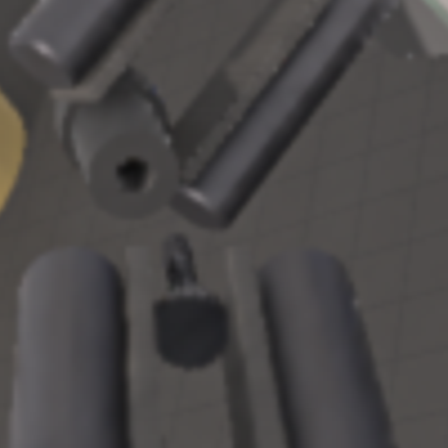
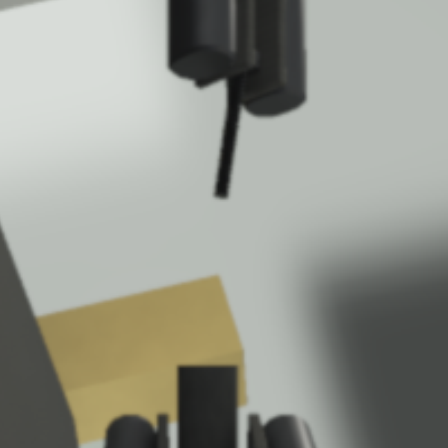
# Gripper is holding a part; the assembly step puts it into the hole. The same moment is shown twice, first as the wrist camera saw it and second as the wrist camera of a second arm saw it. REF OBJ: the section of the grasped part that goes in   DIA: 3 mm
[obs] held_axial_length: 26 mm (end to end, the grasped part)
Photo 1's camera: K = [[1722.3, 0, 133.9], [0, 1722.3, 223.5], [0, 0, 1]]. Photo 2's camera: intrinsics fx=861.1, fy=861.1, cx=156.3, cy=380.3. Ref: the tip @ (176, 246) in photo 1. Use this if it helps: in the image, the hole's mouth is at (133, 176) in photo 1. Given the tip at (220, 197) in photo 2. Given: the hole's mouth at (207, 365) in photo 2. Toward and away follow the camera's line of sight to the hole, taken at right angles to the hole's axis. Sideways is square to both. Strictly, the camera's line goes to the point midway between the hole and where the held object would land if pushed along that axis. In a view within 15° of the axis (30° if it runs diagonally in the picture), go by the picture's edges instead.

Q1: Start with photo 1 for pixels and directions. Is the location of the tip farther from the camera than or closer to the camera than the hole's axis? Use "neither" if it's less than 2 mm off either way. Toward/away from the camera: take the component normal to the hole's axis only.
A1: Closer
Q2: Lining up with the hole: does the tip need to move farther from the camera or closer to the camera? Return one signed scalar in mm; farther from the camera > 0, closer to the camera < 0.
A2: 3.0
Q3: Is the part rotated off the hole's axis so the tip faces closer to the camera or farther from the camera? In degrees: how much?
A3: Farther, 7 deg
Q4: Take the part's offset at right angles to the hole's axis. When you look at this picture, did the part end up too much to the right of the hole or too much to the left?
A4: right
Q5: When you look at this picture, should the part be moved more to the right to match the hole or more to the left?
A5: left
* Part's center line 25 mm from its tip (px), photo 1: (190, 330)
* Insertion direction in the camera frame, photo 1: [-0.14, -0.37, 0.92]
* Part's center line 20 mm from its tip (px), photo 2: (237, 85)
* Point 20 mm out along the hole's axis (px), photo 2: (207, 254)
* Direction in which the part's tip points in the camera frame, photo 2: [-0.14, 0.99, 0.00]
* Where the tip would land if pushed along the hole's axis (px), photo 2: (220, 365)
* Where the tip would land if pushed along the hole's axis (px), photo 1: (135, 150)
